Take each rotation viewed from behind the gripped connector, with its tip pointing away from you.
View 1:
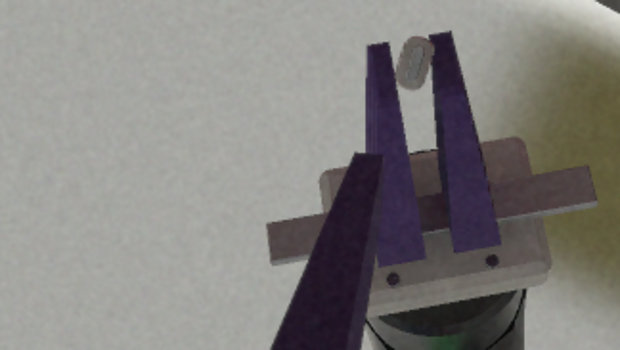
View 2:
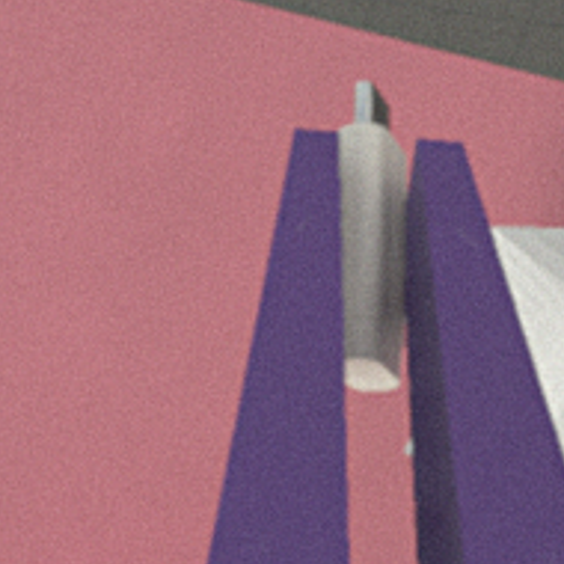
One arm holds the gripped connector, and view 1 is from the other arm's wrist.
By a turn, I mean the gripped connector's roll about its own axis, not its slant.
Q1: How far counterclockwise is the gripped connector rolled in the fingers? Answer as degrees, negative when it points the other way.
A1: 26
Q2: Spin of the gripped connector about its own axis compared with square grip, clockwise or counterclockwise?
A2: Counterclockwise
